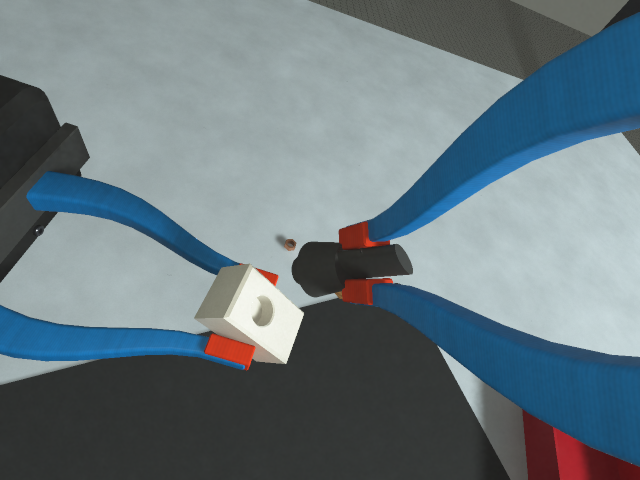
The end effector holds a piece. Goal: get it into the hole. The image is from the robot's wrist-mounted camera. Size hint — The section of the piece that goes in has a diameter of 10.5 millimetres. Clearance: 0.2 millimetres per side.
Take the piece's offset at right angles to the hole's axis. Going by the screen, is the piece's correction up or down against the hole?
The correction is down on the screen.

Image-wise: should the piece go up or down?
Down

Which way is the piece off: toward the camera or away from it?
Away from the camera, 7.7 mm.
